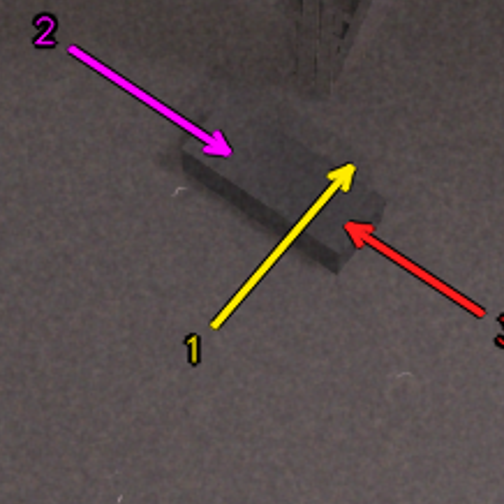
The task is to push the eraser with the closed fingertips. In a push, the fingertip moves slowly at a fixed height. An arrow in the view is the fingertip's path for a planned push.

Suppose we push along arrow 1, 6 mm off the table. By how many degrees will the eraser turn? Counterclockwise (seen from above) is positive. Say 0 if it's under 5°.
57
